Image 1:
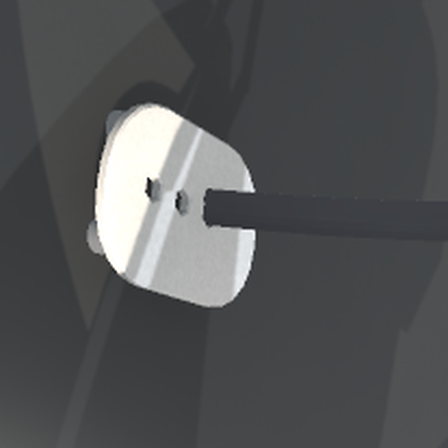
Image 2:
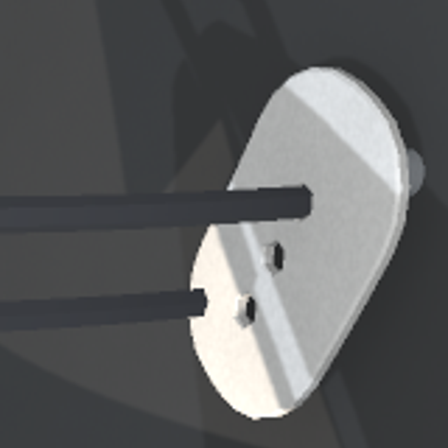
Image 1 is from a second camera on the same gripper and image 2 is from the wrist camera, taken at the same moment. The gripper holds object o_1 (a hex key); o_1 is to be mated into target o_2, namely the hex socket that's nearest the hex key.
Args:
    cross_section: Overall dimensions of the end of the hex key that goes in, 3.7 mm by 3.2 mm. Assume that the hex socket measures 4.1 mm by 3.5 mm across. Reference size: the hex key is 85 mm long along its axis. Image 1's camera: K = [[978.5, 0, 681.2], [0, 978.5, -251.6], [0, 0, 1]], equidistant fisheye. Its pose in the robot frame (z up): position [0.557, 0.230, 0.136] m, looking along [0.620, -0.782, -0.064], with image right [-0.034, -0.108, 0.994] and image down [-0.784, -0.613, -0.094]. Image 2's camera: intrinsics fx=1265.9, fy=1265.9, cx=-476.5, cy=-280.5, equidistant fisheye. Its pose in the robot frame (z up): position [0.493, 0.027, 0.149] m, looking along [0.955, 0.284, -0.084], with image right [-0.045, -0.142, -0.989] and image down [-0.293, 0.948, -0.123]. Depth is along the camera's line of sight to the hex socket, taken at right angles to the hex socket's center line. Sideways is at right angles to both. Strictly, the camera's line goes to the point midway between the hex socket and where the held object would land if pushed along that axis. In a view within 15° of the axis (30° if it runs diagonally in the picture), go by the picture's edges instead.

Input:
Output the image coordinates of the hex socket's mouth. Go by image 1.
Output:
[154, 188]

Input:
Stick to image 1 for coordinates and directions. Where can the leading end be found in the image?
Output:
[209, 199]

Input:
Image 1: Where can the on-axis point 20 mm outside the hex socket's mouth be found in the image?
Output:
[275, 199]

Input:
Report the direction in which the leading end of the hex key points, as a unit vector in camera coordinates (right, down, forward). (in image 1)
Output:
[-0.99, 0.09, 0.06]

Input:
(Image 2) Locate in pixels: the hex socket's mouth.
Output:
[244, 309]

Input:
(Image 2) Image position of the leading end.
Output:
[200, 302]

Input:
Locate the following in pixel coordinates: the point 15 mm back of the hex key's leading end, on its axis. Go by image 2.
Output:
[89, 311]

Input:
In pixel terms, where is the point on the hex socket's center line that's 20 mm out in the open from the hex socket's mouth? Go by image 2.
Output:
[103, 322]

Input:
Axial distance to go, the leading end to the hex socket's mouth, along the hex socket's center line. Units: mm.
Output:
8.1 mm

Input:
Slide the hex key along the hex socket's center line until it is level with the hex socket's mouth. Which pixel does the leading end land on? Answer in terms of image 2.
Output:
[254, 297]

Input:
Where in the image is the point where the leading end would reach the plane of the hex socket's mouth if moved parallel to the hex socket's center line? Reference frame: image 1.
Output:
[162, 194]

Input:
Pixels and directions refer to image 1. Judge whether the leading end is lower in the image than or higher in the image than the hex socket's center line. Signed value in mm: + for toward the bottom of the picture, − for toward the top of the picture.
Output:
0.9

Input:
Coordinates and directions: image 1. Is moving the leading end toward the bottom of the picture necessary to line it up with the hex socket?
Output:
No

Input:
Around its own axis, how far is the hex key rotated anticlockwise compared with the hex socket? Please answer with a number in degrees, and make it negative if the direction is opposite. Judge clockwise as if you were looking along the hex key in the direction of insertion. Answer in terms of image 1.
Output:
-17.5

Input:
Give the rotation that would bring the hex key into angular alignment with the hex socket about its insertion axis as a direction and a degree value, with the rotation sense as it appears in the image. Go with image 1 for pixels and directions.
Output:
anticlockwise 17.5 deg

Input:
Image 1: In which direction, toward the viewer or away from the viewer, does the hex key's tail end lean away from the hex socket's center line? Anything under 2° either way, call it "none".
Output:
none

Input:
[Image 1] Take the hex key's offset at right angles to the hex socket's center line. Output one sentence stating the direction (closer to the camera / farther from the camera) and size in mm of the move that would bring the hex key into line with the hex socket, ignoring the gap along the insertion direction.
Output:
Move it 2.2 mm closer to the camera.

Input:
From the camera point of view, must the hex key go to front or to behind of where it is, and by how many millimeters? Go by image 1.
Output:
To front, 2.2 mm
